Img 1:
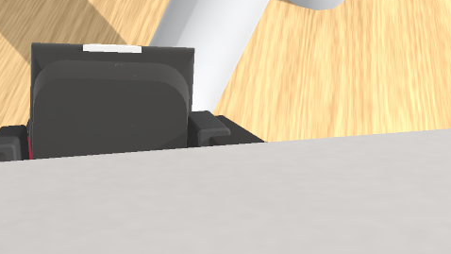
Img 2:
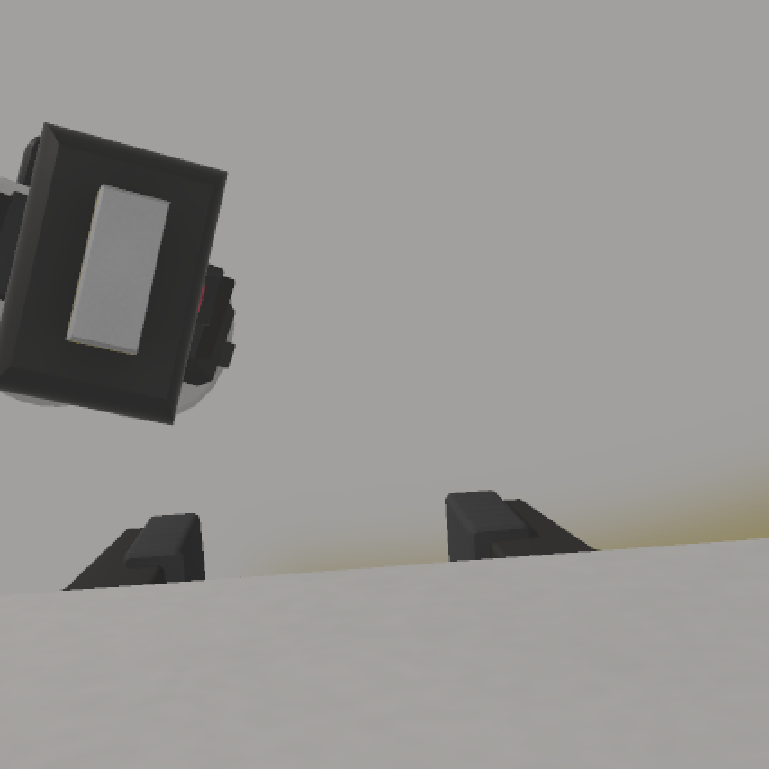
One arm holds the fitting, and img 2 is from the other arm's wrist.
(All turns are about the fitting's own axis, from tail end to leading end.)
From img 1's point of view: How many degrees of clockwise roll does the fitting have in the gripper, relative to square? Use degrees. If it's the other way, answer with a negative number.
6

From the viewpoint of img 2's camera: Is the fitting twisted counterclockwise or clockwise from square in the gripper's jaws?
counterclockwise

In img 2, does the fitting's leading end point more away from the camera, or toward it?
toward

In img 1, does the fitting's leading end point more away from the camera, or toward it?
away
